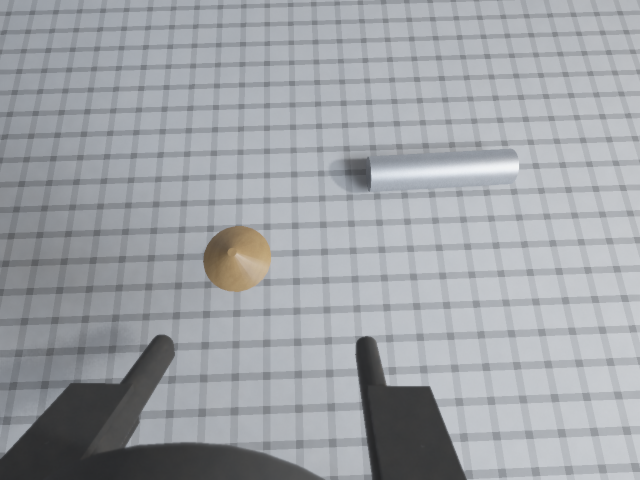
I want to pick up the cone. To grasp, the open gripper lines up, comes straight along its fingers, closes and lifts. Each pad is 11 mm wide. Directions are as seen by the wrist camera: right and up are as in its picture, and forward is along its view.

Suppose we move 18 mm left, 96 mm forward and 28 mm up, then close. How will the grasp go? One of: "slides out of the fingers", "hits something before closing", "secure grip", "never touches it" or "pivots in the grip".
slides out of the fingers

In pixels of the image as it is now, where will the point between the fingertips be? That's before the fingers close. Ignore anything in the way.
(256, 256)

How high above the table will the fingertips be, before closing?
8 mm
